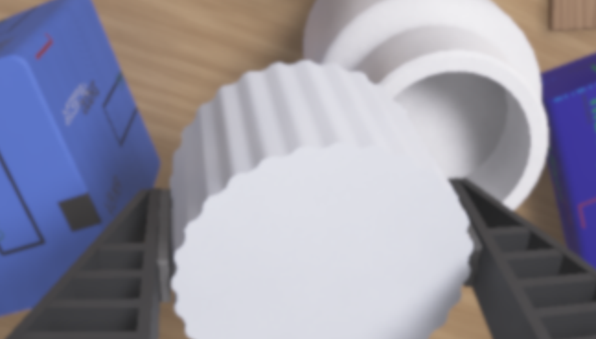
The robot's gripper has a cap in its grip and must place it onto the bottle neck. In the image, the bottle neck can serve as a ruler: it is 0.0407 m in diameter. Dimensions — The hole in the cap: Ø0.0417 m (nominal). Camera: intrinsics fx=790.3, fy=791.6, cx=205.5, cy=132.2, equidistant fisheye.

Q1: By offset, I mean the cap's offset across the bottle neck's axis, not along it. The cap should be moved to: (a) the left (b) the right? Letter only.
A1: b

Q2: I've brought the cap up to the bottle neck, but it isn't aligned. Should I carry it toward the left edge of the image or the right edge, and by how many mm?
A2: The right edge, 29 mm

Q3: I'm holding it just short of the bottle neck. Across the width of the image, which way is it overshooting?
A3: To the left.

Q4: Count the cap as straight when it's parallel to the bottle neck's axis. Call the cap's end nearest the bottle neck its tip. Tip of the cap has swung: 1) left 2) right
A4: 1

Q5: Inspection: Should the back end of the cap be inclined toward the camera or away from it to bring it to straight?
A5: The back end should be inclined 5° toward the camera.

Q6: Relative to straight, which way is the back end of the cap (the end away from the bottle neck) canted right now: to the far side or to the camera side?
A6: Far side
